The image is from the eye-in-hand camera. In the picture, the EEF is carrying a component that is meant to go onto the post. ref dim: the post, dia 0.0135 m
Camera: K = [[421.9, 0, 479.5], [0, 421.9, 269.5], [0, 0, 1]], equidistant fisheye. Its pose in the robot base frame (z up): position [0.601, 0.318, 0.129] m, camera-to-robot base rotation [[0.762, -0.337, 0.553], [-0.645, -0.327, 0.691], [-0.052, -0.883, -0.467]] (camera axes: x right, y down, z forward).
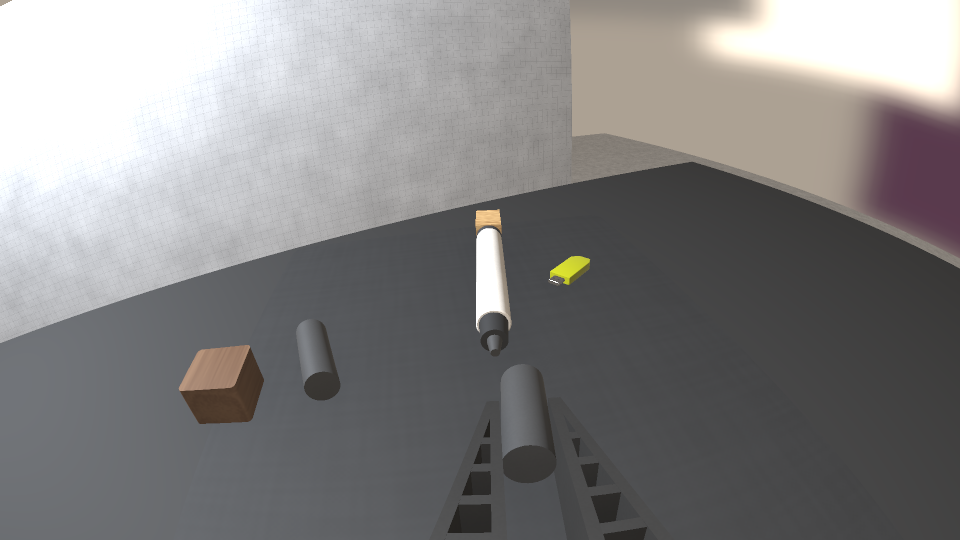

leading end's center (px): [522, 381]
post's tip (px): [495, 352]
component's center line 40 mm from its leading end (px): [527, 452]
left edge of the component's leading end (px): [500, 383]
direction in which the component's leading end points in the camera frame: [0.04, -0.32, 0.95]
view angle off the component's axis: 34°
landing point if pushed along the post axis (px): [518, 353]
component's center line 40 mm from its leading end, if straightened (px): [531, 465]
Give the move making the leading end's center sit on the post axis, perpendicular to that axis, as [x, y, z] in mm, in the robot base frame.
[-7.5, 6.3, 0.9]
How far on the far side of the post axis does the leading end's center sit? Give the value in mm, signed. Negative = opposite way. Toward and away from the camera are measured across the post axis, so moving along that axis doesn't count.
+1.4
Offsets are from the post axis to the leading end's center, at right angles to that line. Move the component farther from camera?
No
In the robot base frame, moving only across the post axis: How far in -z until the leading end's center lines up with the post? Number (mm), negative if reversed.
-0.9
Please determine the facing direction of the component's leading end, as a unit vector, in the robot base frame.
[0.66, 0.73, -0.16]
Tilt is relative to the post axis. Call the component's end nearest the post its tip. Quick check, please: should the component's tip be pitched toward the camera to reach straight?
Yes
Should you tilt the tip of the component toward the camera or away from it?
toward
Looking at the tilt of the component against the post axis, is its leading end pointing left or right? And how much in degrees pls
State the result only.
right, 1°
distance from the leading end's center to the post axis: 9.8 mm
